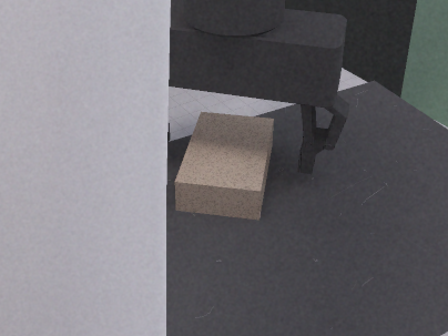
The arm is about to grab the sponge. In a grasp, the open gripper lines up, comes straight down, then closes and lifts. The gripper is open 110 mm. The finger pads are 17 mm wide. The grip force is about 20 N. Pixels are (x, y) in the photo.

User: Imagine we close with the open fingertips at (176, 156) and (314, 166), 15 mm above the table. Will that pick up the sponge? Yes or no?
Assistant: Yes
